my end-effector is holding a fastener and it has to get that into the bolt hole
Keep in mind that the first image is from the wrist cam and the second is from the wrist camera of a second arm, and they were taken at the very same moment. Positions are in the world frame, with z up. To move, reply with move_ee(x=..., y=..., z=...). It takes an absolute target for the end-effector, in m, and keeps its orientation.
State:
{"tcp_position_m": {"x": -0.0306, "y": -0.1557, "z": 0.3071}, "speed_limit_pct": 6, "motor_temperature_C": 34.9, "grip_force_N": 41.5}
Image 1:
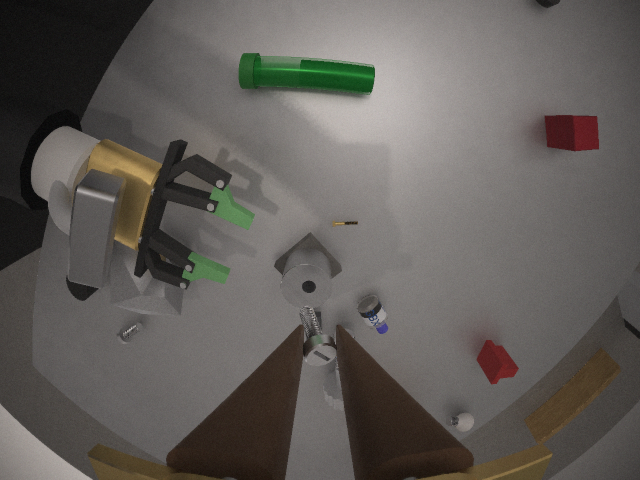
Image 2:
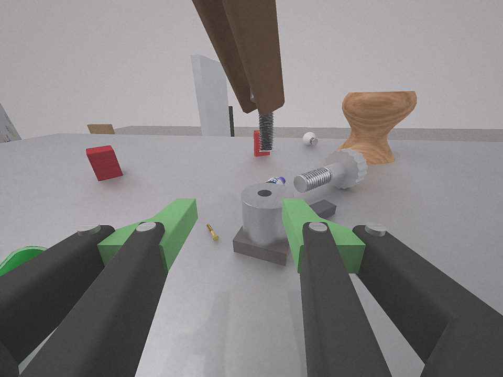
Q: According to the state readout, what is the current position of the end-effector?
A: {"x": -0.0306, "y": -0.1557, "z": 0.3071}
